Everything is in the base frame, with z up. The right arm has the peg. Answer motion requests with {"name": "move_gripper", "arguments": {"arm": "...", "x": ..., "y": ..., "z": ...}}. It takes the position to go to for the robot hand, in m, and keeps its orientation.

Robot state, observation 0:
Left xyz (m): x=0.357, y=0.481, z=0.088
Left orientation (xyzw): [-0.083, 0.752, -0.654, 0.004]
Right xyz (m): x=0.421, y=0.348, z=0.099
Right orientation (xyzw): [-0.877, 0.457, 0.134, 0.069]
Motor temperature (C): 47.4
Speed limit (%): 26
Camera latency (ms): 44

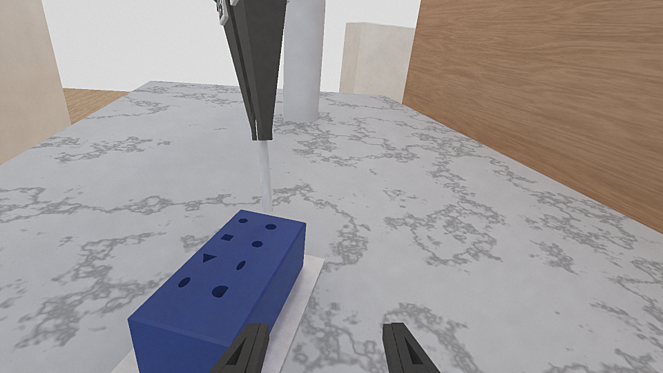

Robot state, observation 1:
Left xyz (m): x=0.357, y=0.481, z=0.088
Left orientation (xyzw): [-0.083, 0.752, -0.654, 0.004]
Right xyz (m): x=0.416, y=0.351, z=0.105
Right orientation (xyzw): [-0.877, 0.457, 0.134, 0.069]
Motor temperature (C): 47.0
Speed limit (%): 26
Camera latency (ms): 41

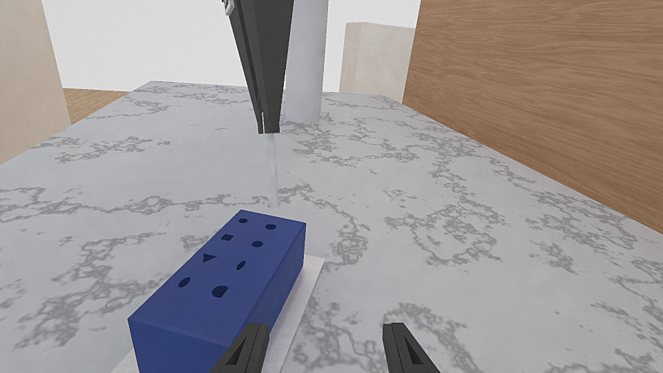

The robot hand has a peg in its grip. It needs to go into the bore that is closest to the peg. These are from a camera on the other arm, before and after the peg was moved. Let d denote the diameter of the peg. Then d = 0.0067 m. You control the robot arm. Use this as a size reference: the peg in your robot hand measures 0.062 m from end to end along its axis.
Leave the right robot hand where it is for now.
{"name": "move_gripper", "arguments": {"arm": "right", "x": 0.416, "y": 0.351, "z": 0.105}}
